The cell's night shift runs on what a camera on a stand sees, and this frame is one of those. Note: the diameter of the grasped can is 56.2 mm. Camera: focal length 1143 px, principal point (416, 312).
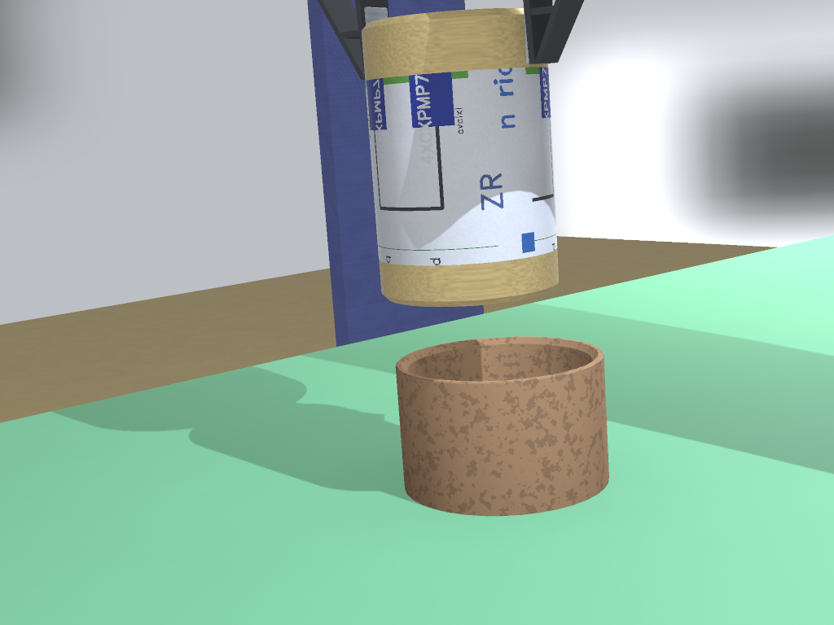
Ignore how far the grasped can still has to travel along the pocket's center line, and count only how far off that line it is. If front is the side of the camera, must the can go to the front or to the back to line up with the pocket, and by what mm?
To the back, 13.7 mm.
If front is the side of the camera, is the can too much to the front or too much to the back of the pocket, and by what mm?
Too much to the front, 13.7 mm.
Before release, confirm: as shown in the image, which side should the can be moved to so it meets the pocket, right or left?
Right
